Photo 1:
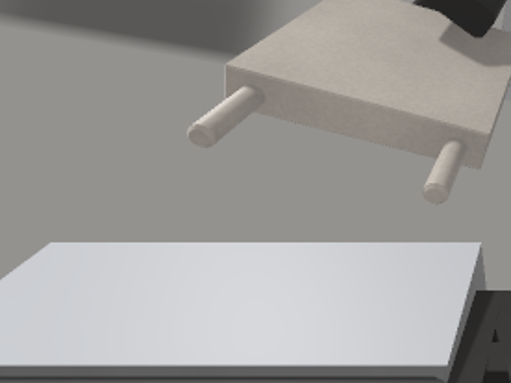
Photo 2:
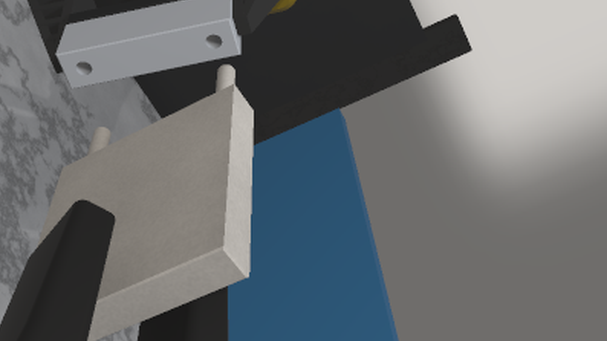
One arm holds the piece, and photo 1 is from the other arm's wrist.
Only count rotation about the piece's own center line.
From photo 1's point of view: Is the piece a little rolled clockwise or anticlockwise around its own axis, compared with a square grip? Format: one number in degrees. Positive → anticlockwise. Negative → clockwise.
23
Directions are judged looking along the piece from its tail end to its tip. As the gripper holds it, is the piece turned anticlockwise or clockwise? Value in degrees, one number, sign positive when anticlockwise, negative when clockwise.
-23
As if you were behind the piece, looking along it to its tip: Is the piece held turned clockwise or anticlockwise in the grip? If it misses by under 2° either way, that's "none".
clockwise
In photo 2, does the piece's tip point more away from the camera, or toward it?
away
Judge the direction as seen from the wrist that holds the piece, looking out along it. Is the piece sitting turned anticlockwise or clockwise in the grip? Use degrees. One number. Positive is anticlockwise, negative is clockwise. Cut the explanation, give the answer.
-23
